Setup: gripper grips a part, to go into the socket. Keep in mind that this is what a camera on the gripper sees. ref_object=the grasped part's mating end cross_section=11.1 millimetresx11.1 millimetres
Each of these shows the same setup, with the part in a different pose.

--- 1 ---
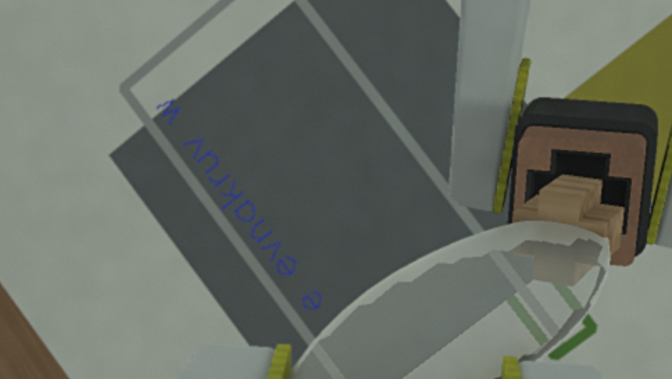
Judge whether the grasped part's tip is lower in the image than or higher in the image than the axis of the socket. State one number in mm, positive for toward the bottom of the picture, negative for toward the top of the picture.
-1.0
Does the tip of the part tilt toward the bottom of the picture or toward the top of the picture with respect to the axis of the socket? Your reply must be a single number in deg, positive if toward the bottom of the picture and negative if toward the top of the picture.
0.0
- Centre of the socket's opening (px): (576, 201)

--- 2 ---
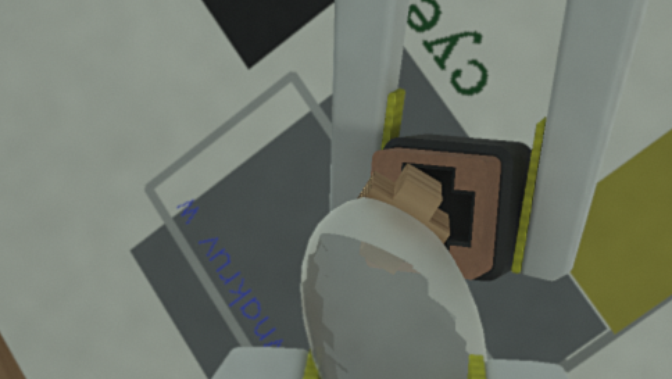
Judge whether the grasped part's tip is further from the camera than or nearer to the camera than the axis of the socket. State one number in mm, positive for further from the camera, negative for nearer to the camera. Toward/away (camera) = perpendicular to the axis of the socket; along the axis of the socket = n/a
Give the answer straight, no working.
-1.5
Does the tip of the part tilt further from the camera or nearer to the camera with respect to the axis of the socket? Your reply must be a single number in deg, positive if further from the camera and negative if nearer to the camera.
+13.6
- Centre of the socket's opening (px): (424, 214)

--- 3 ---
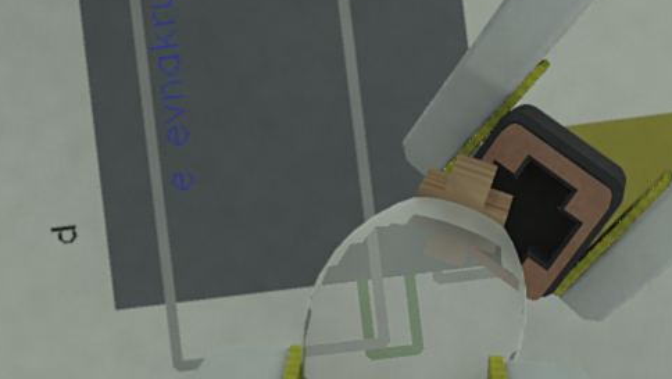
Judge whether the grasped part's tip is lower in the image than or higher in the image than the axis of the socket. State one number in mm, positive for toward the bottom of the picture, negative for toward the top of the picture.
-2.2
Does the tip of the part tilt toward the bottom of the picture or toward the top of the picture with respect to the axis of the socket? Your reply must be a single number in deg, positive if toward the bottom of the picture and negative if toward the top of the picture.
-7.3
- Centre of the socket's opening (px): (521, 215)

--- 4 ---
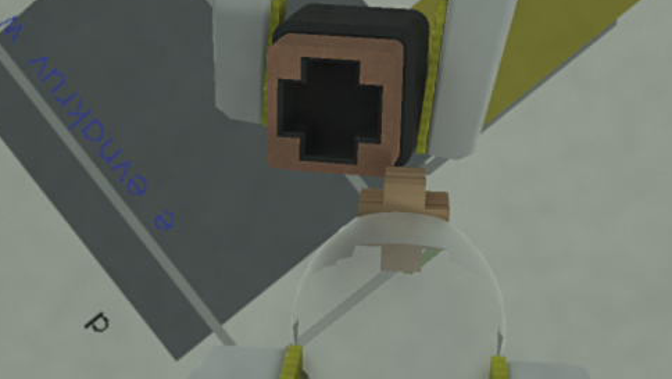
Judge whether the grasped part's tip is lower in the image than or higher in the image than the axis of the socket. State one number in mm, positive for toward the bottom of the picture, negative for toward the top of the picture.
+11.3
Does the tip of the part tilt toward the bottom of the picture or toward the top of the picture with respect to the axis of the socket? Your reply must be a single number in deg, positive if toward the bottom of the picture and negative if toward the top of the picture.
+3.7
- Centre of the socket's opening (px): (329, 111)

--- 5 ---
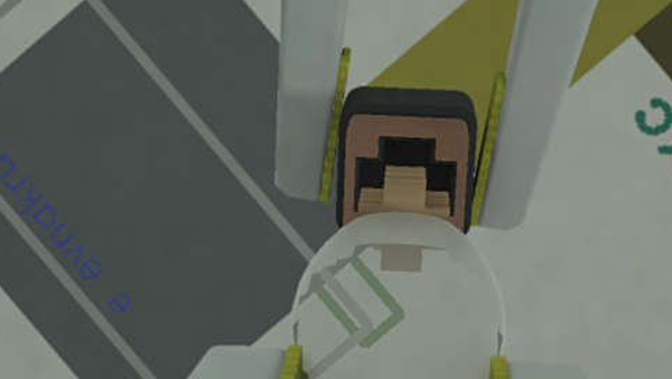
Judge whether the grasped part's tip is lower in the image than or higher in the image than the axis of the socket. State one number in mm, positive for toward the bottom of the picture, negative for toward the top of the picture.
0.0
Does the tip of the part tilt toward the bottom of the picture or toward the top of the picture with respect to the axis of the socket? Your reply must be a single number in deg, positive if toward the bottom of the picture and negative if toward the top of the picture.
0.0
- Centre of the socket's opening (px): (404, 186)

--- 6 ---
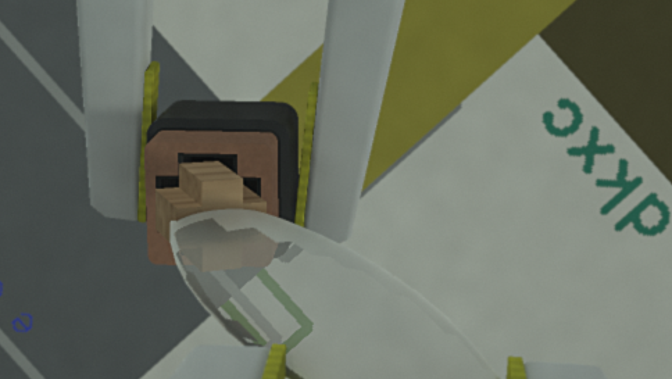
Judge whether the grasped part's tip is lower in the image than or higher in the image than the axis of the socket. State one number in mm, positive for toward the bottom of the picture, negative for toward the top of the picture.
-2.2
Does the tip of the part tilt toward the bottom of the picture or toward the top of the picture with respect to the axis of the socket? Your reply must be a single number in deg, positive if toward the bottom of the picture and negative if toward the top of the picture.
-1.7
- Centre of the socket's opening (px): (208, 205)

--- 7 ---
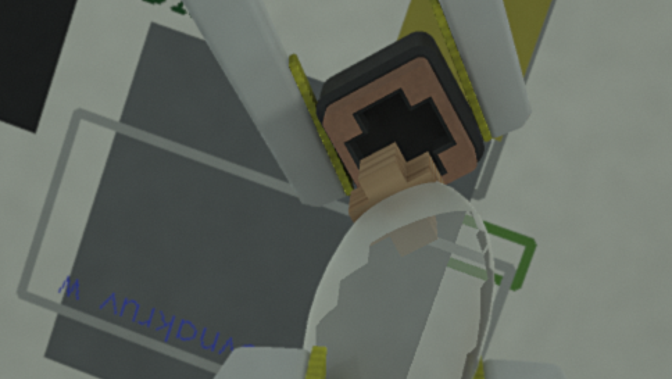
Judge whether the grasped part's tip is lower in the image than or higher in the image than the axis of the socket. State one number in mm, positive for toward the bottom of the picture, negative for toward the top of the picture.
+1.7
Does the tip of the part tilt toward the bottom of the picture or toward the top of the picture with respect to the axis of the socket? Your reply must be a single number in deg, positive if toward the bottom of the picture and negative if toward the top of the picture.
-1.4
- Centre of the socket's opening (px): (400, 143)

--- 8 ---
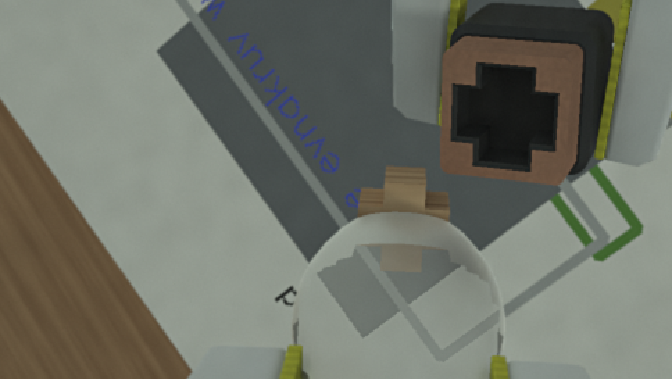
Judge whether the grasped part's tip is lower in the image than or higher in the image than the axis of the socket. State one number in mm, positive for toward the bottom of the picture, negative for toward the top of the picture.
+11.0
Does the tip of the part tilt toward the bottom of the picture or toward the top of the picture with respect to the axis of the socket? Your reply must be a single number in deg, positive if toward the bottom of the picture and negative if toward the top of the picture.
+6.0
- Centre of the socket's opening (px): (503, 117)
